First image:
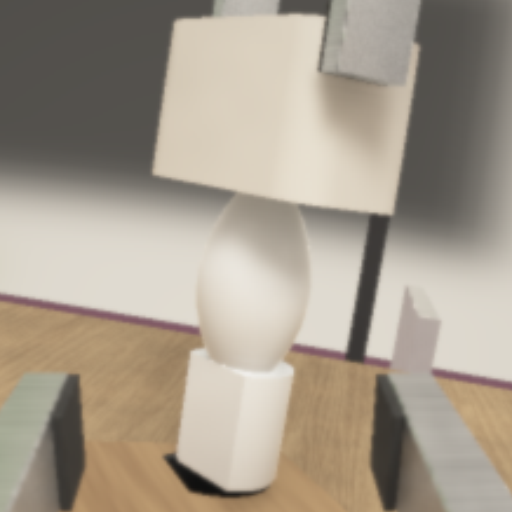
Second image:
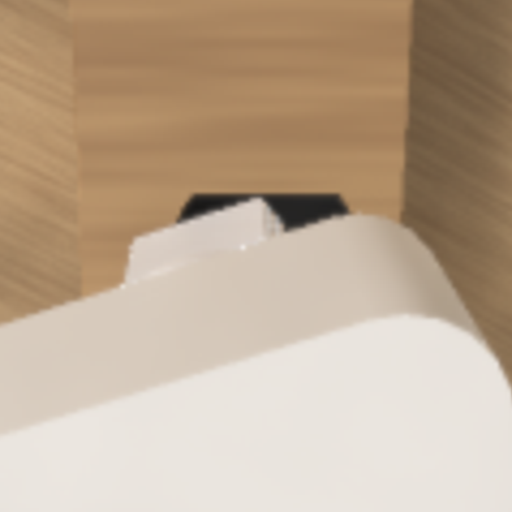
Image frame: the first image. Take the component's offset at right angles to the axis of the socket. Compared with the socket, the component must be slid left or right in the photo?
Left
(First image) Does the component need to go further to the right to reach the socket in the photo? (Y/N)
N
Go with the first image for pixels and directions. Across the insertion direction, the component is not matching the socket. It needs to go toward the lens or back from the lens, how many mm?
Back from the lens, 8.3 mm.
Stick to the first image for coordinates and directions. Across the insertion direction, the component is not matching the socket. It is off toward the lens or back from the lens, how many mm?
Toward the lens, 8.3 mm.
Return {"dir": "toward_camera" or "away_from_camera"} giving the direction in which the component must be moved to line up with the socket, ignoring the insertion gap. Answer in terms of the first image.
{"dir": "away_from_camera"}
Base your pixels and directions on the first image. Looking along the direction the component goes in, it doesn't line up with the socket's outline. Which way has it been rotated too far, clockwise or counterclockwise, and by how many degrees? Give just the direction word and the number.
counterclockwise 18
